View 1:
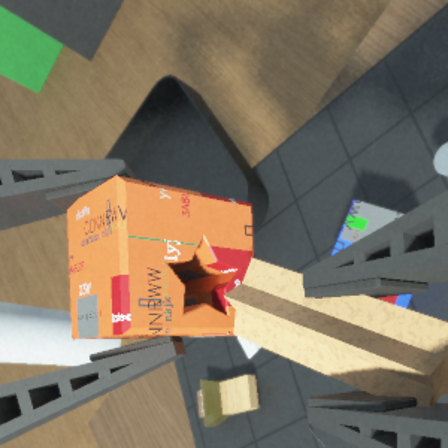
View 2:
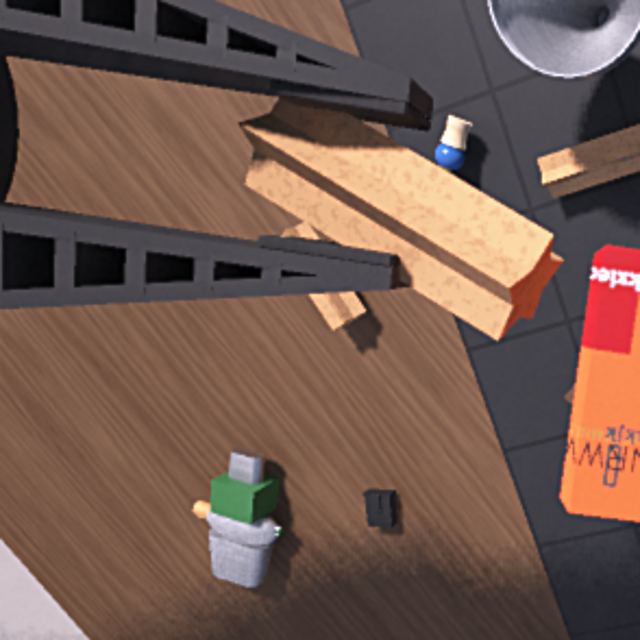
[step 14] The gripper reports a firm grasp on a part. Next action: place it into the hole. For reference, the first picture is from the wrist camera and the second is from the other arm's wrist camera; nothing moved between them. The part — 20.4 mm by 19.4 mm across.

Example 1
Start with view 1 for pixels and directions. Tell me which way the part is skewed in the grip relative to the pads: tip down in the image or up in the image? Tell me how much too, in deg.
up, 21°
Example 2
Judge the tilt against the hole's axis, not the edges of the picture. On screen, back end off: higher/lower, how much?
Lower, 24°
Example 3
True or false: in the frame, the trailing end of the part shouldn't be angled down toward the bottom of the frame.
True
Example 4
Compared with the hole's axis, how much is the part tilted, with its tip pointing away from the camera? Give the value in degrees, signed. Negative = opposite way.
-11
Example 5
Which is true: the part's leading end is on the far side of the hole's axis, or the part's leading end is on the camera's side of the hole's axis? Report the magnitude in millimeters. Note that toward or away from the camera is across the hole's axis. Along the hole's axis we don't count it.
far side, 5.8 mm
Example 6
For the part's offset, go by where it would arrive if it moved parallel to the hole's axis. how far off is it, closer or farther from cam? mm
farther, 5.8 mm
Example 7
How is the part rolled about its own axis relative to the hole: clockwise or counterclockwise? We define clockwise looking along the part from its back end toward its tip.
counterclockwise
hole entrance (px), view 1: (205, 279)
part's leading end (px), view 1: (250, 297)
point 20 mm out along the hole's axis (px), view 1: (251, 270)
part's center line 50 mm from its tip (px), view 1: (424, 363)
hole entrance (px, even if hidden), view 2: (584, 331)
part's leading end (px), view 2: (531, 288)
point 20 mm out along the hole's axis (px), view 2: (463, 313)
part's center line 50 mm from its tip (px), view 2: (301, 150)
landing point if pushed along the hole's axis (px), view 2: (589, 297)
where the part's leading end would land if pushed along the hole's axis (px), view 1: (228, 300)
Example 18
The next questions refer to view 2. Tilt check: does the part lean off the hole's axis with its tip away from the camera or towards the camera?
towards
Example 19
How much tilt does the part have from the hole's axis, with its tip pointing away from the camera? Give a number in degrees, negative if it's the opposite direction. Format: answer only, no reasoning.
-14
